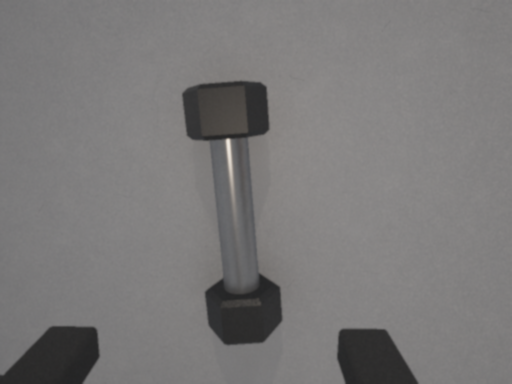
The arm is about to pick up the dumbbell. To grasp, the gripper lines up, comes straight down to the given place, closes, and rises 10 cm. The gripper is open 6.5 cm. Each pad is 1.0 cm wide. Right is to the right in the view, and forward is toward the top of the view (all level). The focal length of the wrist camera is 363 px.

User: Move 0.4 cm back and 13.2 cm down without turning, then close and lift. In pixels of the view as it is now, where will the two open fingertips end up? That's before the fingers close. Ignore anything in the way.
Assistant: [187, 219] and [291, 220]

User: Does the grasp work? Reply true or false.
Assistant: false
